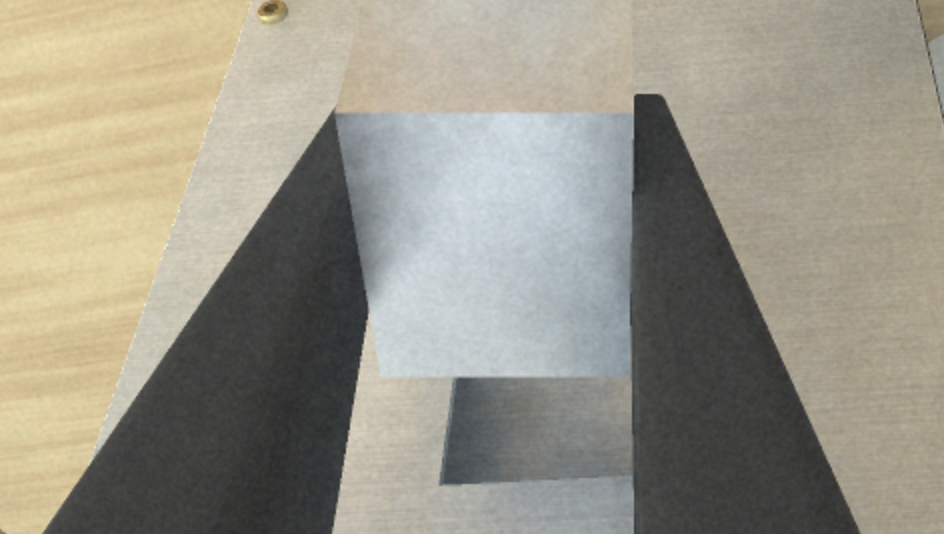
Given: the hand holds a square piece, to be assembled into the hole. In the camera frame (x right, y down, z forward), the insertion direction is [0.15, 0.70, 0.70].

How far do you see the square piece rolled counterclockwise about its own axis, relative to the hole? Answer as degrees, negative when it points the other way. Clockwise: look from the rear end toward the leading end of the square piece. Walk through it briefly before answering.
Across its leading end, its midline runs from (396, 285) to (627, 285)
Matched to the hole, that would run from (396, 282) to (627, 288)
So it's rolled about 2° counterclockwise
Answer: 2

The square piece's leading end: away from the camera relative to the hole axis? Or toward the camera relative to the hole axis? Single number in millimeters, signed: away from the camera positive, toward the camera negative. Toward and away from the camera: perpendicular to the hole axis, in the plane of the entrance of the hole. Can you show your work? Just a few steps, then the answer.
Leading end at (511, 285), hole at (574, 367)
Gap along the axis ≈ 11.9 mm
Pushed straight in, it lands at (529, 341)
Its miss has a component of 38.7 px away from the camera
Scale that way ≈ 6.13 px/mm
Offset = 38.7 / 6.13 = 6.3 mm
Answer: 6.3

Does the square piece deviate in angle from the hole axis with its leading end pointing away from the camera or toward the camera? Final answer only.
Toward

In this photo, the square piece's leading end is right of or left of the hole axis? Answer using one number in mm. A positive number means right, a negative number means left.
-4.7
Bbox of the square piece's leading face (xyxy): [380, 206, 628, 376]
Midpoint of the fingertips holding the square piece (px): (506, 135)
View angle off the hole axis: 36°
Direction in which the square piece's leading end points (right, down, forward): [0.00, 0.76, 0.65]
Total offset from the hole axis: 7.9 mm
